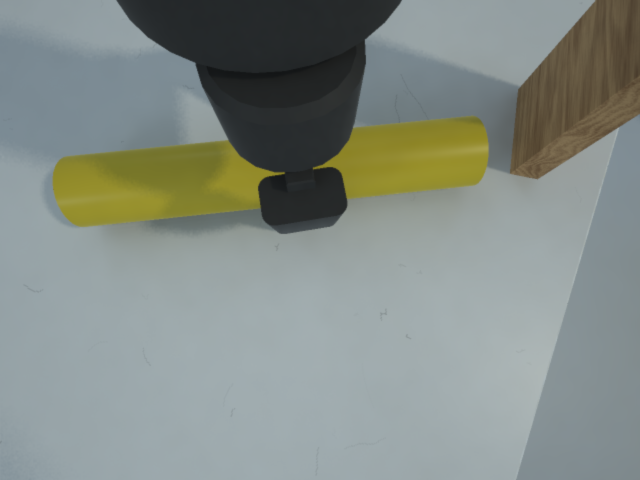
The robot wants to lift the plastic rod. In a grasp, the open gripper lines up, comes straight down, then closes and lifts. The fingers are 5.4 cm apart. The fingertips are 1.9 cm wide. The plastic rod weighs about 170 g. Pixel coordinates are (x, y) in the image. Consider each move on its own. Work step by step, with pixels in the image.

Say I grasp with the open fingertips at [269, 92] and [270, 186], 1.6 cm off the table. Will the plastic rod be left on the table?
Way in: a finger hits the plastic rod at [244, 172].
Answer: Yes

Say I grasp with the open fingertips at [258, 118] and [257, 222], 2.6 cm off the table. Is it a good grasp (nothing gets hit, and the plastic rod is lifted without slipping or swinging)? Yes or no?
Way in: clear.
The fingers overlap it by 0.9 cm from their tips.
They meet a corner or a slope.
That's too steep for friction to hold.
Answer: No

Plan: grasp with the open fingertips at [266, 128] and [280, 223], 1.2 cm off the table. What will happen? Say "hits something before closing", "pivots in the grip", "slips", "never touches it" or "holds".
Way in: clear.
The fingers overlap it by 2.4 cm from their tips.
Width at the pads: 3.5 cm
Once gripped, the pads press on it head-on.
Weight: about 170 g
Center of mass: [278, 171], 0.3 cm horizontally from the middle of where it's gripped
The pads can hold that.
Answer: holds

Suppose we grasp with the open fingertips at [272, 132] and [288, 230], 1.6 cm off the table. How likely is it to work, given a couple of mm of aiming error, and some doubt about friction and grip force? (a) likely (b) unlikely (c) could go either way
Way in: clear.
The fingers overlap it by 1.9 cm from their tips.
Width at the pads: 3.5 cm
Once gripped, the pads press on it head-on.
Weight: about 170 g
Center of mass: [278, 171], 0.0 cm horizontally from the middle of where it's gripped
The pads can hold that.
Answer: a

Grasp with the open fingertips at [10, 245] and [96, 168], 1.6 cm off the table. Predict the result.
Way in: a finger hits the plastic rod at [87, 163].
Answer: A finger hits the plastic rod on the way in.

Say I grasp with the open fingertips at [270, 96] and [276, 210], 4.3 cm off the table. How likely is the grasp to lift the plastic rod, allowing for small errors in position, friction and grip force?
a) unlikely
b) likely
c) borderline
Way in: clear.
Between the pads: nothing. They close 0.7 cm short of it.
Answer: a
